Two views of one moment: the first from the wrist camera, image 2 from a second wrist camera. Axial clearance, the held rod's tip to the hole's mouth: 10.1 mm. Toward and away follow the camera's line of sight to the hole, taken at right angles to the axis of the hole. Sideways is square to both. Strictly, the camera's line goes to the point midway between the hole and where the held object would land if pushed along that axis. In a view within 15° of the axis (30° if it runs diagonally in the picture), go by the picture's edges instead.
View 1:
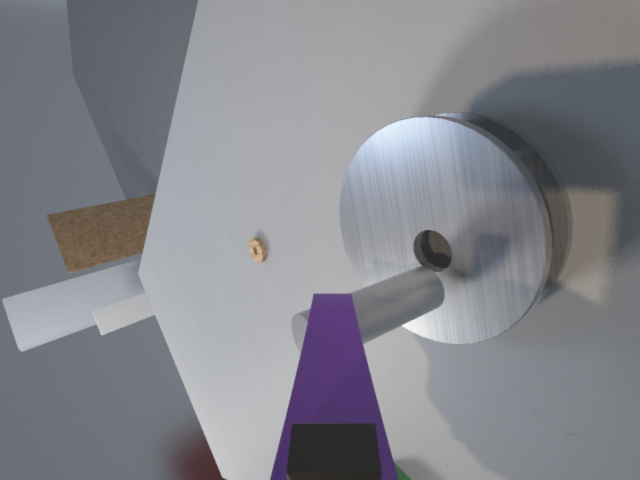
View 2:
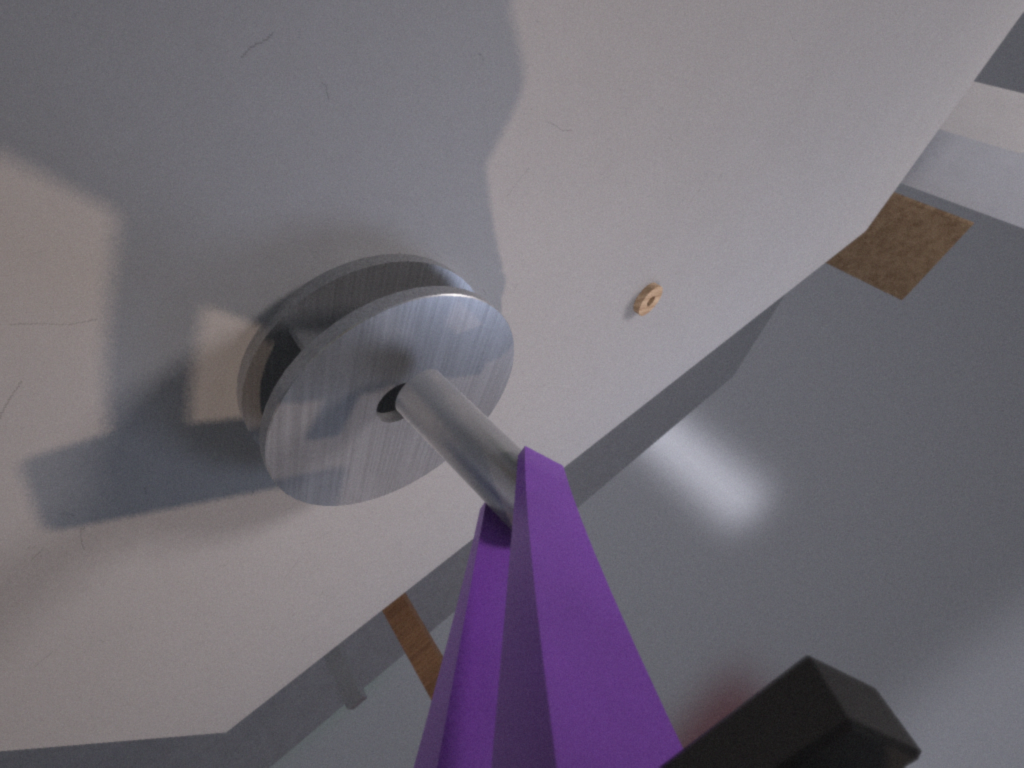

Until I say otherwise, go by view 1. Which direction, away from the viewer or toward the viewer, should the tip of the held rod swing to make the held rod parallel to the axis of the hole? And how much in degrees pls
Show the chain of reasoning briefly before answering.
If it were straight, the held rod would be seen about 42° from end-on
It's seen about 48° from end-on
Its back end leans 48 - 42 = 6° away from the viewer, so its tip points toward the viewer
Final answer: 6° away
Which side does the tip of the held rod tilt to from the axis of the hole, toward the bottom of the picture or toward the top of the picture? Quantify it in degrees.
6° down
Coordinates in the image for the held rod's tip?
[426, 287]
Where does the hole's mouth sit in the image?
[431, 251]
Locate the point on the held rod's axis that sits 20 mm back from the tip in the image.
[395, 301]
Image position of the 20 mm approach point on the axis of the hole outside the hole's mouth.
[406, 264]
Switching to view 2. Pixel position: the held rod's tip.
[418, 391]
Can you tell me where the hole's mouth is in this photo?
[400, 402]
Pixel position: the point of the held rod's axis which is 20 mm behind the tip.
[453, 426]
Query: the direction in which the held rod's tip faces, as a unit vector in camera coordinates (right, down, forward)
[-0.70, -0.61, 0.36]
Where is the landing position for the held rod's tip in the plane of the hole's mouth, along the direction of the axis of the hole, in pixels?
[405, 375]
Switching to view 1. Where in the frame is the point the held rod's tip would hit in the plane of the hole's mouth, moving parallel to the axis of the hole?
[438, 280]
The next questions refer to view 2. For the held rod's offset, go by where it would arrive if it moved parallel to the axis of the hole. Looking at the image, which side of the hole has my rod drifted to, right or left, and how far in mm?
Right, 8.0 mm
